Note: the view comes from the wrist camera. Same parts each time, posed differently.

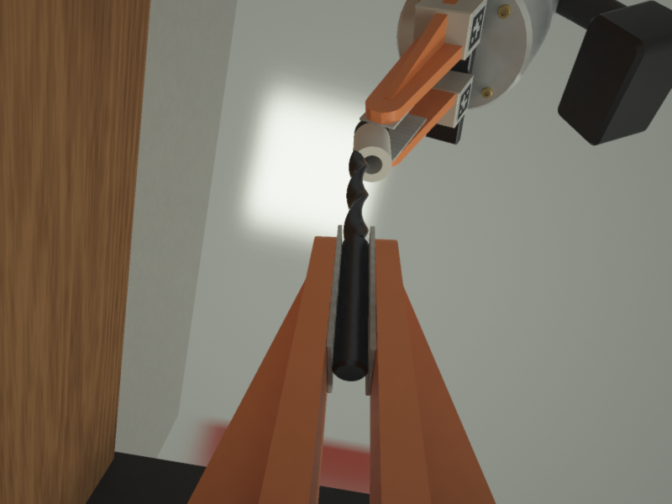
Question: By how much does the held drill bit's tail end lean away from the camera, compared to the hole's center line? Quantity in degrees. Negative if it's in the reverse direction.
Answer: 0
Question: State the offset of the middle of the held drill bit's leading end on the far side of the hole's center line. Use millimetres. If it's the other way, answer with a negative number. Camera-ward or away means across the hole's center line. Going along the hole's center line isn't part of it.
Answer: -9.7
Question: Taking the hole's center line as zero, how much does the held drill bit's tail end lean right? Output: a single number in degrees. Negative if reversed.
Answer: 0
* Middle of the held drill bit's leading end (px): (359, 158)
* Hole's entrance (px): (371, 165)
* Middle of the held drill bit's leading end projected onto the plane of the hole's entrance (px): (360, 136)
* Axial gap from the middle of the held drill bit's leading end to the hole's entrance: 13.6 mm

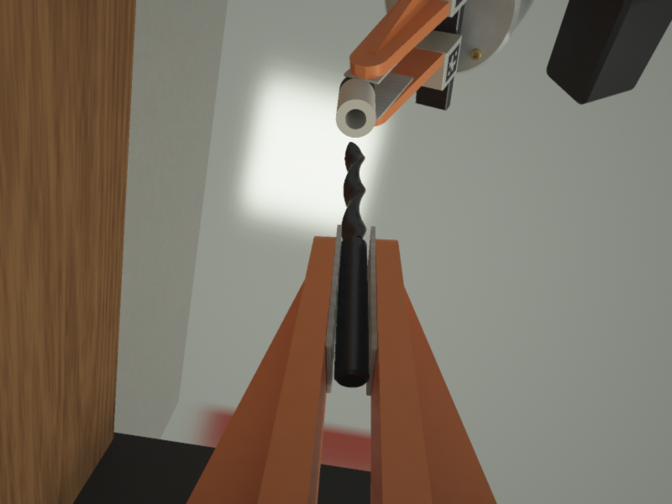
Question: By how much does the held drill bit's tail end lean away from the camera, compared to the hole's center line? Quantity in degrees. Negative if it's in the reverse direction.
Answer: 2
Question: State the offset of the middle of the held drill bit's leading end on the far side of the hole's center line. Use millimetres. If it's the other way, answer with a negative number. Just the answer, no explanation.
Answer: -1.7
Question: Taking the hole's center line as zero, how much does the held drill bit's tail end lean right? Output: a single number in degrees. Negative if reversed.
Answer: 1
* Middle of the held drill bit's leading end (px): (355, 149)
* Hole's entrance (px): (355, 119)
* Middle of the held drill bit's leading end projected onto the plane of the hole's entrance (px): (356, 114)
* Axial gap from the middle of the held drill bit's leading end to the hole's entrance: 22.1 mm
